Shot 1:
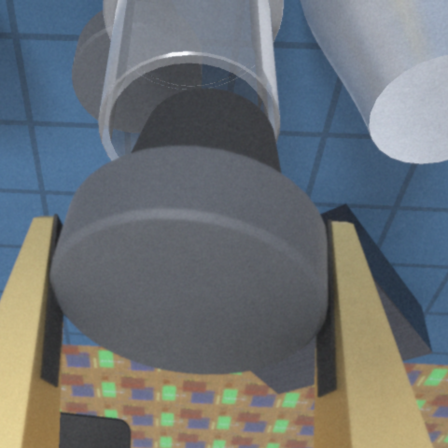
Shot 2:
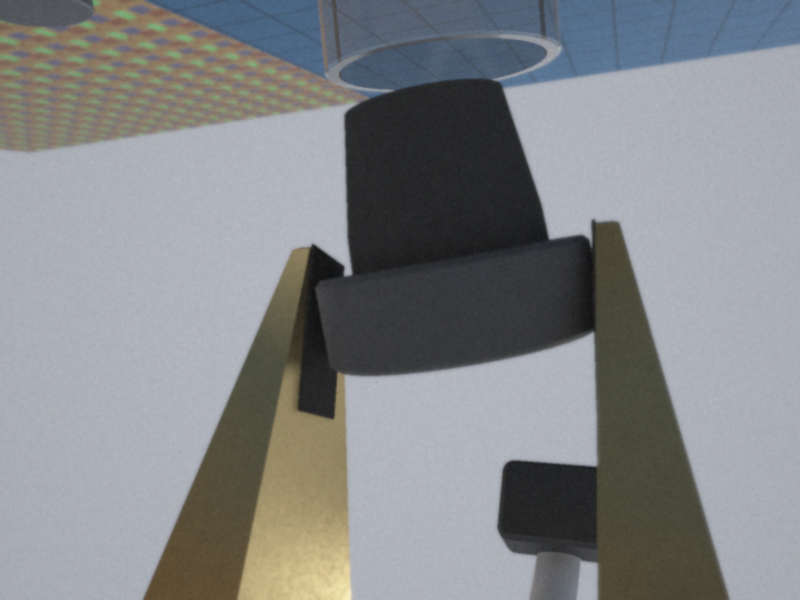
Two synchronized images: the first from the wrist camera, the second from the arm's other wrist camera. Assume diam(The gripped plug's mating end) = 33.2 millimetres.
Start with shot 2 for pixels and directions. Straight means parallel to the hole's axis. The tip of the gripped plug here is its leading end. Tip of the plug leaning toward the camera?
No

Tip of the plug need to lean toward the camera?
Yes

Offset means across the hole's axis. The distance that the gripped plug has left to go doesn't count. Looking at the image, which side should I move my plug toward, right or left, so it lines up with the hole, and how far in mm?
Right, 3.7 mm

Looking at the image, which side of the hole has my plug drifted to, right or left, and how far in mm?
Left, 3.7 mm

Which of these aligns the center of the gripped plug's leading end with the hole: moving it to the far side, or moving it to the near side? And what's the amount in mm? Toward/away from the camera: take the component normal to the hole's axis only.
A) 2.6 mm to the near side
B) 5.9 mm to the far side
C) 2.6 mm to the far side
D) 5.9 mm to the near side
A

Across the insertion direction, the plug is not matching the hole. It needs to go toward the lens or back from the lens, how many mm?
Toward the lens, 2.6 mm.
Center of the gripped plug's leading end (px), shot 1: (208, 142)
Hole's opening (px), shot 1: (188, 132)
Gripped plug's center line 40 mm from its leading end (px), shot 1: (184, 301)
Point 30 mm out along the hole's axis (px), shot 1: (184, 239)
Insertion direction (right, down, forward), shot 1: [0.07, -0.79, 0.60]
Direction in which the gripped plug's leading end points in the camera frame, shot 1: [0.16, -0.79, 0.59]
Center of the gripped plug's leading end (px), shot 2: (422, 103)
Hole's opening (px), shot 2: (441, 67)
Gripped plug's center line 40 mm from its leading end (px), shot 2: (463, 336)
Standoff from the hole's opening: 4.9 mm
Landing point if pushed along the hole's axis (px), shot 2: (420, 73)
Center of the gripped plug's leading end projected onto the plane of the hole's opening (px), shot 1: (208, 127)

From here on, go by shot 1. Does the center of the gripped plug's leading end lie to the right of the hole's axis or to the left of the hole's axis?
Right

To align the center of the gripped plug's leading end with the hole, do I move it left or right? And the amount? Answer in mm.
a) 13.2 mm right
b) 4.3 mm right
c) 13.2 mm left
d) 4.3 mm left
d

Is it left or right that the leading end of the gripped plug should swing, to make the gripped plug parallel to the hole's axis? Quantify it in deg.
Left, 6°
